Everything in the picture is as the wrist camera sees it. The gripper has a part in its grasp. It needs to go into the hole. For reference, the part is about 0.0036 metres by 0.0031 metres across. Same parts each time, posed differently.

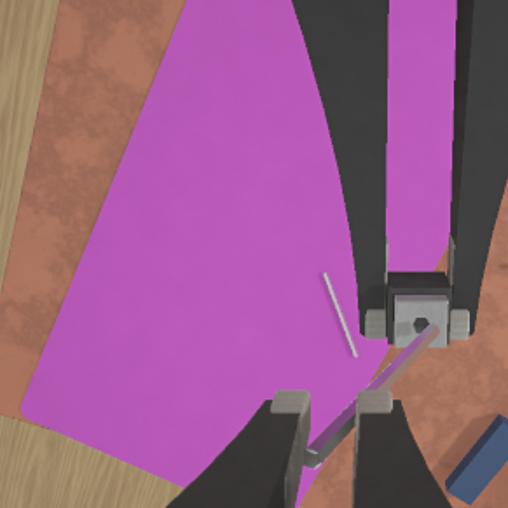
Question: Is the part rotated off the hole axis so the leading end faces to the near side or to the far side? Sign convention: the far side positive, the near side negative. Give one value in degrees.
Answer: 6
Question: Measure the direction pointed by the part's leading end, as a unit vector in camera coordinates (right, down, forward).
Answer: [0.36, -0.26, 0.89]

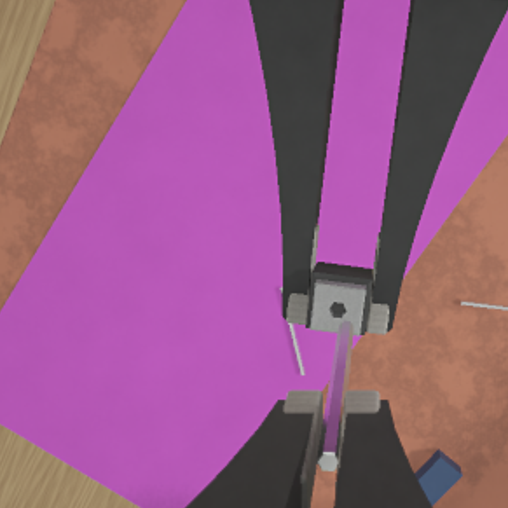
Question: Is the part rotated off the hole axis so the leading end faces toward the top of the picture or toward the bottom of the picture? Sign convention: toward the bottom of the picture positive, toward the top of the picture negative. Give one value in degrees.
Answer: -4
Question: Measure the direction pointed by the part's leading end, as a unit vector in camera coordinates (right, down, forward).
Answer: [-0.02, -0.27, 0.96]

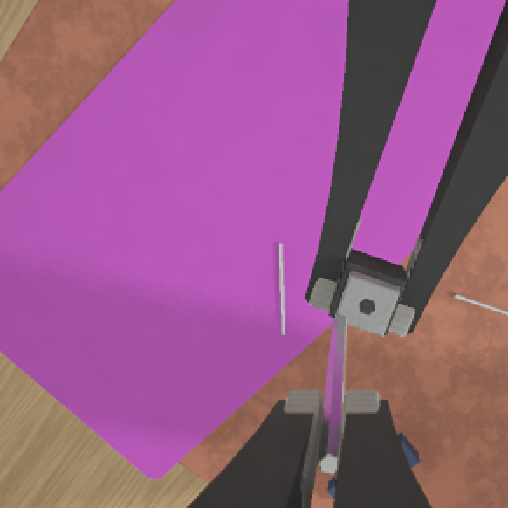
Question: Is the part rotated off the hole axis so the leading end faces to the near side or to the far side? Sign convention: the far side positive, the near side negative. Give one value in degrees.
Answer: -2
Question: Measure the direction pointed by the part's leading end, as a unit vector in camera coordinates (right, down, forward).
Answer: [-0.04, -0.30, 0.95]

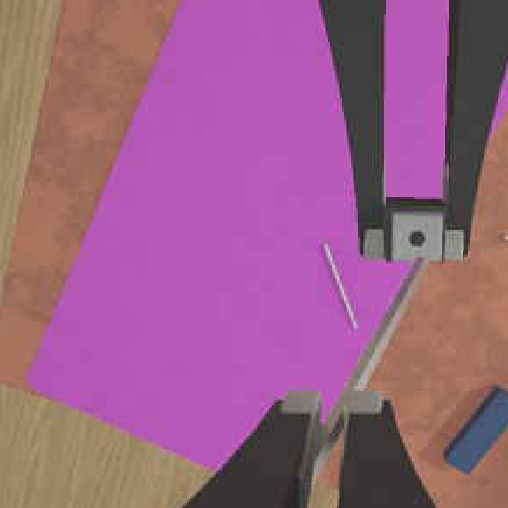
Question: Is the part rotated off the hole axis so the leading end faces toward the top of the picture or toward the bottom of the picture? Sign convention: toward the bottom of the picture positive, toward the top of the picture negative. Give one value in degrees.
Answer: -21
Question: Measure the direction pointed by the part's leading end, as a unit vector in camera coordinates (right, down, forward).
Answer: [0.34, -0.58, 0.74]

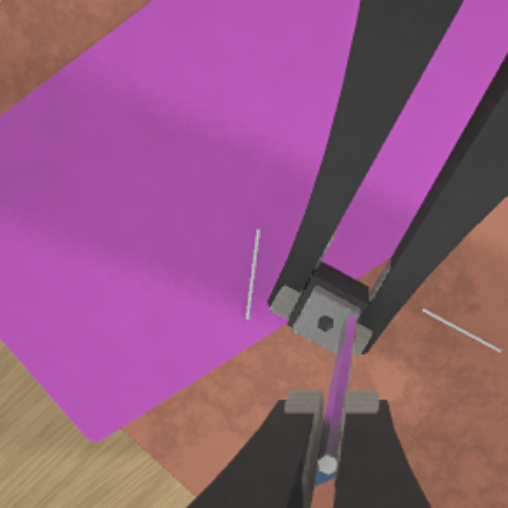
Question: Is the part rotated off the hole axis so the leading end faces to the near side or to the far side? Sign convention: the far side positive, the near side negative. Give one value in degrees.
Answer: -1
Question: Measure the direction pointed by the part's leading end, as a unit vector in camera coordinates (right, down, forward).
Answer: [0.00, -0.30, 0.95]

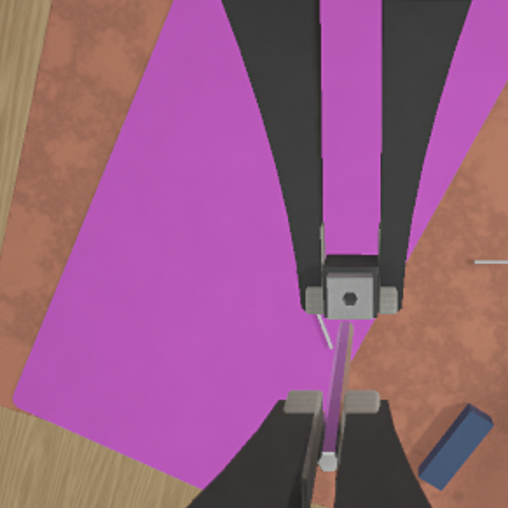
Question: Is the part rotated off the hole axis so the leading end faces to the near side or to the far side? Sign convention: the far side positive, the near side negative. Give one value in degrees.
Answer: 0
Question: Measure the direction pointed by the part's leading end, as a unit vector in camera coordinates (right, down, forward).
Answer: [-0.02, -0.27, 0.96]
